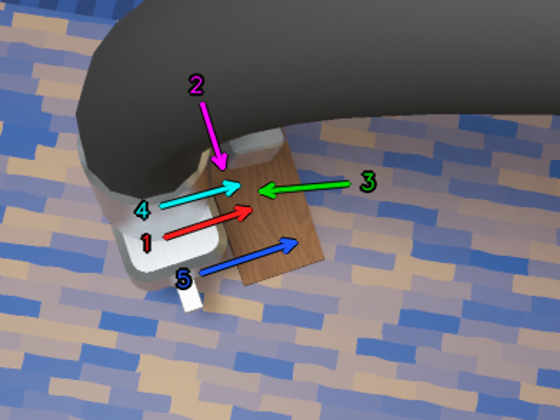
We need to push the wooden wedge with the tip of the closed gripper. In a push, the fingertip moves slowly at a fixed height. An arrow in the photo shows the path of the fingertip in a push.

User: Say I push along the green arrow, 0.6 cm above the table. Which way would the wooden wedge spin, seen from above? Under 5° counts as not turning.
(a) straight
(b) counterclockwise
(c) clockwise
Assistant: a

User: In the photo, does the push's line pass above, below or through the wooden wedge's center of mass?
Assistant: Through it

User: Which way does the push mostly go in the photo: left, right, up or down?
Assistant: left

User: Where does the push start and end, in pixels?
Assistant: From (348, 183) to (261, 191)
